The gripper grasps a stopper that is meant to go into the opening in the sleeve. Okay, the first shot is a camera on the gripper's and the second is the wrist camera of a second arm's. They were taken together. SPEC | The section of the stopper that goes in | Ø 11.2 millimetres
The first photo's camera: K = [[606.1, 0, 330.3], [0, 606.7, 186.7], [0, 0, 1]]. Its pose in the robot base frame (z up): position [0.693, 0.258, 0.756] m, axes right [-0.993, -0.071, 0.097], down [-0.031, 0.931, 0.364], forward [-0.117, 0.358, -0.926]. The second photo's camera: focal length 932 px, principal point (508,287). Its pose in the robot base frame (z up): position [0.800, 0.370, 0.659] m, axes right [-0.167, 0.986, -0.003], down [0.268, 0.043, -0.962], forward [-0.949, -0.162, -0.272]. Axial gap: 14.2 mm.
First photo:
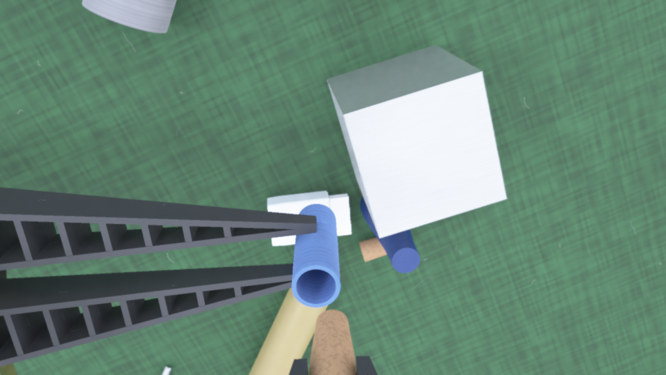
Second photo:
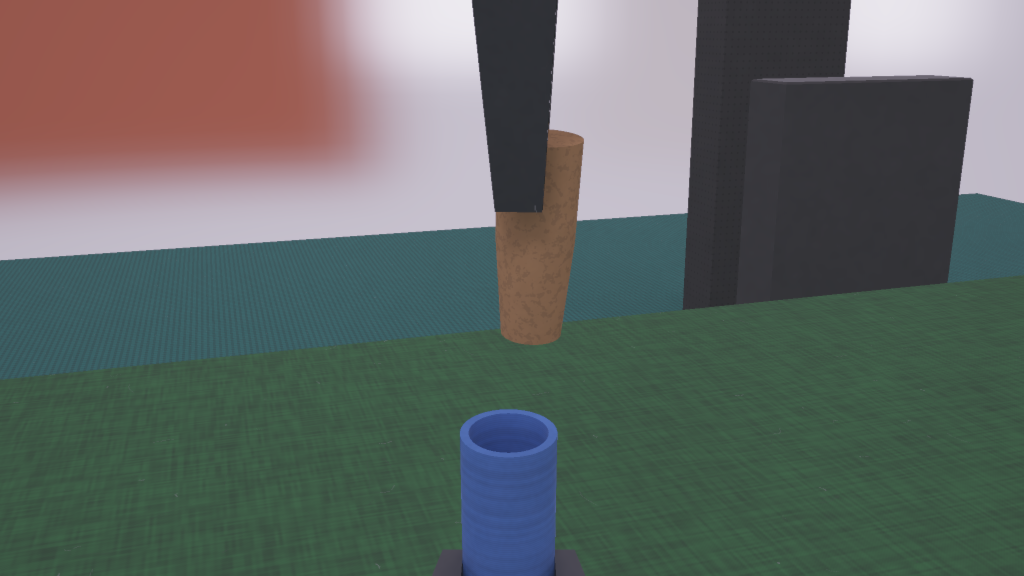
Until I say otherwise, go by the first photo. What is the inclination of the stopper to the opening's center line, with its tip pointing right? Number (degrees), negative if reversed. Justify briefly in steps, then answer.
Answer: Tip at (332,322)
20 mm back along its center line: (332,373)
If it were straight, that would be at (333,370)
The difference has a component of 1.1 px left
At about 4.1 px/mm, that's 1.1 / 4.1 = 0.3 mm
Its back end leans asin(0.3 / 20) = 1° that way, so its tip points right
Answer: 1
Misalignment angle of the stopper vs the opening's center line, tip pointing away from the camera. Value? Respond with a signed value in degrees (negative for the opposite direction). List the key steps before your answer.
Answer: Tip at (332,322)
20 mm back along its center line: (332,373)
If it were straight, that would be at (333,370)
The difference has a component of 2.5 px away from the camera
At about 3.34 px/mm, that's 2.5 / 3.34 = 0.7 mm
Its back end leans asin(0.7 / 20) = 2° that way, so its tip points toward the camera
Answer: -2
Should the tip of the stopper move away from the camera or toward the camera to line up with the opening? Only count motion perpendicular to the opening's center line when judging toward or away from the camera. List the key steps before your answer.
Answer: The first photo: tip at (332,322), opening at (316,286)
The second photo: tip at (530,332), opening at (508,432)
Let g be the gap along the axis, d the offset away from the first photo's camera, and s the offset to the right in the first photo
s ≈ 4.4 mm
In the first photo it looks 9.7 mm out along the axis: 0.52 g + 0.85 d - 0.02 s = 9.7
In the second photo it looks 14.4 mm out along the axis: 0.87 g - 0.04 d + 0.49 s = 14.4
Solving: g = 14.2 mm, d = 2.8 mm
Answer: toward
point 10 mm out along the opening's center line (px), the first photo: (315,305)
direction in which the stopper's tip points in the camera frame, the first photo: [-0.01, -0.41, 0.91]
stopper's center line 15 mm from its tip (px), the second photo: (535,234)
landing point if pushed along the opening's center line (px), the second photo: (529,418)
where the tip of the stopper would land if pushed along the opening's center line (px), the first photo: (331,294)
